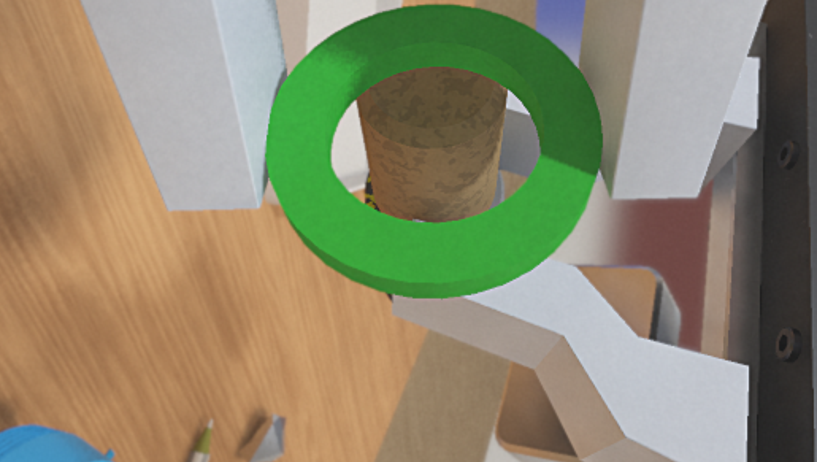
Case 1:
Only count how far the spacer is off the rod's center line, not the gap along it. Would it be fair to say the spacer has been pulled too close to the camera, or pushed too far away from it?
pulled
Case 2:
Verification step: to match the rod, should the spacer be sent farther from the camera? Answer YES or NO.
YES
